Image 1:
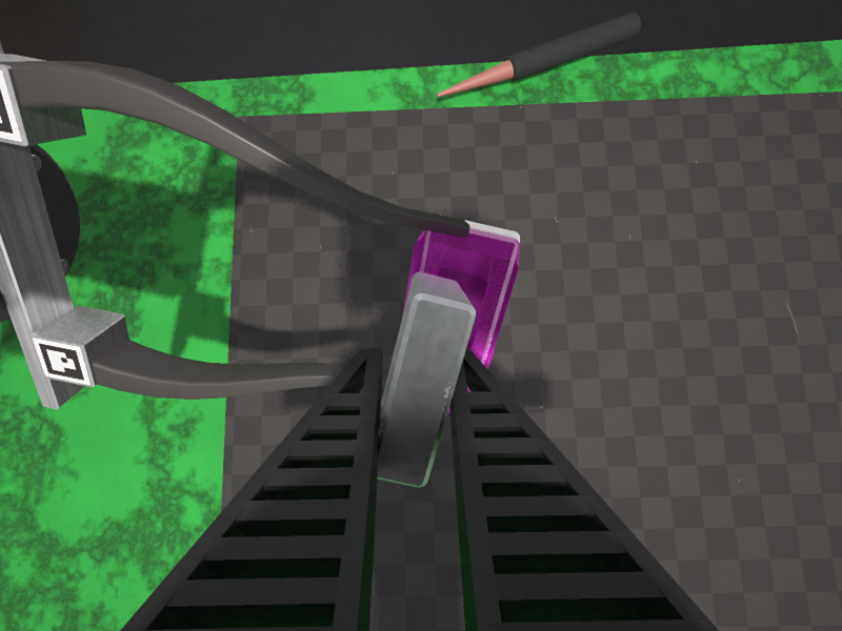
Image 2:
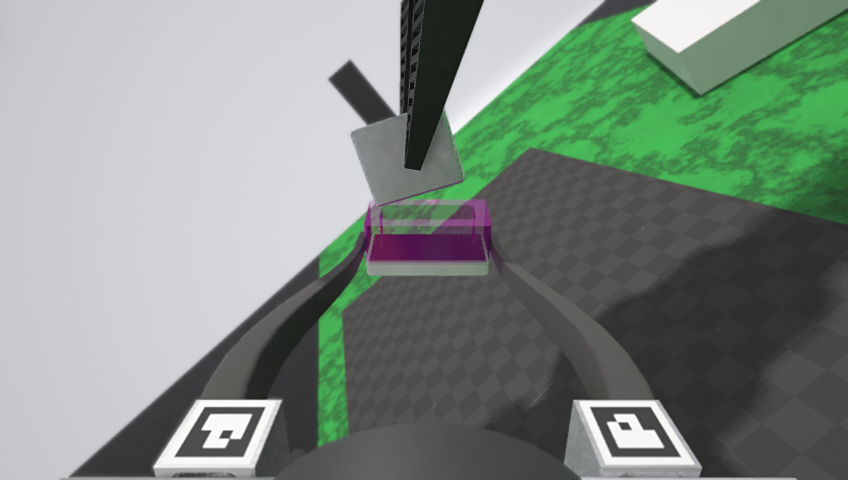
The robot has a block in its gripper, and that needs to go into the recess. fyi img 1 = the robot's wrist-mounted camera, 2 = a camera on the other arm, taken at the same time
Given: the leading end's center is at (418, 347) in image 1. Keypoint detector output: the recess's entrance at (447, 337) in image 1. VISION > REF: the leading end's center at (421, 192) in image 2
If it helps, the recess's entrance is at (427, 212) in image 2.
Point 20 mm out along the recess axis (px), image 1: (433, 382)
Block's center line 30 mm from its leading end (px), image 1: (420, 397)
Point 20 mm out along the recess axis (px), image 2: (427, 166)
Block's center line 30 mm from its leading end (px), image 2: (396, 117)
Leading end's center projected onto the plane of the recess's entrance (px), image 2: (421, 218)
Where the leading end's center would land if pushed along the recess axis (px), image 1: (427, 324)
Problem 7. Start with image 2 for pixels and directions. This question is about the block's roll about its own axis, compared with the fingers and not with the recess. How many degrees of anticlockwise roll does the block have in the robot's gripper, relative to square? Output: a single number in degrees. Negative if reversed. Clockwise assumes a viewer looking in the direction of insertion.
-14.6
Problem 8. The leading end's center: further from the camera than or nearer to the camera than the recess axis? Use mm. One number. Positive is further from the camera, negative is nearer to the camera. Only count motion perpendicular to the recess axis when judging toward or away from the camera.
-5.8
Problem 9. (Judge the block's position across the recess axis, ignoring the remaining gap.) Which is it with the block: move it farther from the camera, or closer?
Move it farther from the camera, 5.8 mm.
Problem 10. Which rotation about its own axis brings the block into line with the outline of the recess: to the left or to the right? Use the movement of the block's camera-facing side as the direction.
Right
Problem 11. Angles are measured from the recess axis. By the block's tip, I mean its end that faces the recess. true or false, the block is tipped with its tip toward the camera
true
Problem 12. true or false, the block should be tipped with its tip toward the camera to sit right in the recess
false
